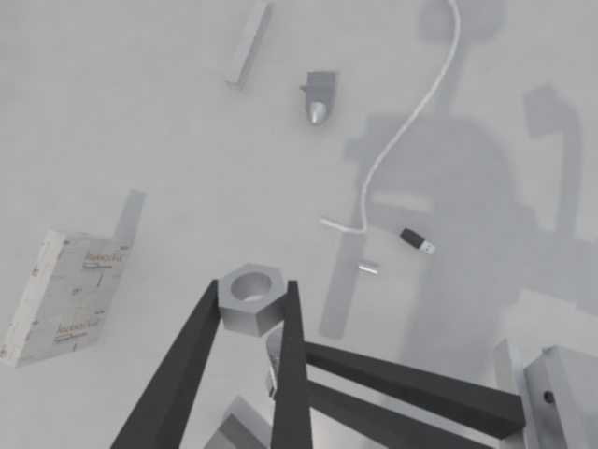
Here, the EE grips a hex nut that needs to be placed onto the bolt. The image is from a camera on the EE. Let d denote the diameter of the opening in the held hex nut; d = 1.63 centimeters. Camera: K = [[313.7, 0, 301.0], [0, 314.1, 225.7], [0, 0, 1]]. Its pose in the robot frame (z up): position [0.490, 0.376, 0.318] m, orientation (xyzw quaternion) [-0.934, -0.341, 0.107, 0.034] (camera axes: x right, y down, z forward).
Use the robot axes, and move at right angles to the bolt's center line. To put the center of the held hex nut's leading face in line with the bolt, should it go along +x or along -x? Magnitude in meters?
+x, 0.0088 m
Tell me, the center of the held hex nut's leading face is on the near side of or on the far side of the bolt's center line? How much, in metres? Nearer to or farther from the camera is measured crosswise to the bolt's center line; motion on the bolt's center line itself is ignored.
Far side, 0.0036 m
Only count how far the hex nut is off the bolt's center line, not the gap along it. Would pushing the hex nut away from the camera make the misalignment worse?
Yes
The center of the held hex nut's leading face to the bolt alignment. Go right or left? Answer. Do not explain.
Right
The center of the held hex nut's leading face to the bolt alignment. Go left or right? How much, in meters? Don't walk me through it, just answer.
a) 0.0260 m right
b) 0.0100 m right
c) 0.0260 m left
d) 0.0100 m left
b
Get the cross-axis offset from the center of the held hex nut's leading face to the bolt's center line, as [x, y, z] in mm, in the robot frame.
[8.8, 6.0, -0.7]
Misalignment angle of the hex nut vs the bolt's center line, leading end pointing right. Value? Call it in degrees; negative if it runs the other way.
1
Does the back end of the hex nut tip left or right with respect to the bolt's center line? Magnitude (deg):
Left, 1°
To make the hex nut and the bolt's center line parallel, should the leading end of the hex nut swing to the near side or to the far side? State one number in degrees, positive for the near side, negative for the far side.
-7
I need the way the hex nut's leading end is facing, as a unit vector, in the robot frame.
[0.44, -0.61, -0.65]
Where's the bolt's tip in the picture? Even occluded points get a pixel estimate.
[282, 341]
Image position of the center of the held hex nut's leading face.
[255, 309]
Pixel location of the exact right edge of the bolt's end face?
[298, 338]
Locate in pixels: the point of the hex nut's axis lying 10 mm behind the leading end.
[252, 292]
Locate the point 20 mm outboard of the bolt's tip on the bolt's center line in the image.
[280, 315]
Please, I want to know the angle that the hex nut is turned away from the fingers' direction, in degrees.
86°
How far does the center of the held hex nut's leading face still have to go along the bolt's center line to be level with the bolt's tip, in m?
0.0222 m
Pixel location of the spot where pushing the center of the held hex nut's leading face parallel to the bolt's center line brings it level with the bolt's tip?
[260, 338]
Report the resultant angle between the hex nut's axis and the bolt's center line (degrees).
7°
